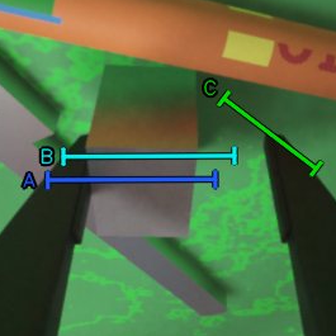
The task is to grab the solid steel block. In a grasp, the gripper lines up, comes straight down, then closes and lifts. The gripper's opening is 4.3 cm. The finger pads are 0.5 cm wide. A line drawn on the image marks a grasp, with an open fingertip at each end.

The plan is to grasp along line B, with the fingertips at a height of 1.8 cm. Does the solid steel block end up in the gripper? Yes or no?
Yes
